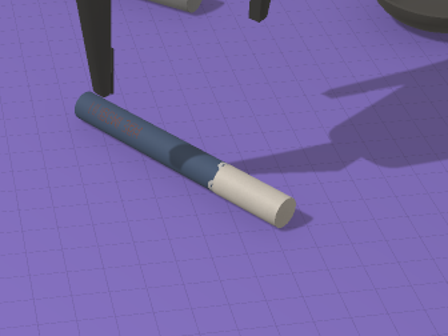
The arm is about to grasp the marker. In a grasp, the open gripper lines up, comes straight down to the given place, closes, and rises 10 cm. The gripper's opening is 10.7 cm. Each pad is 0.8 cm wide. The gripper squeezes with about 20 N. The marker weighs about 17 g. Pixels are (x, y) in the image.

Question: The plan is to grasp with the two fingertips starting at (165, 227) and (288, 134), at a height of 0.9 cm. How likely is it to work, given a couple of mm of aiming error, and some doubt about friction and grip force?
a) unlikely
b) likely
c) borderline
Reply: c
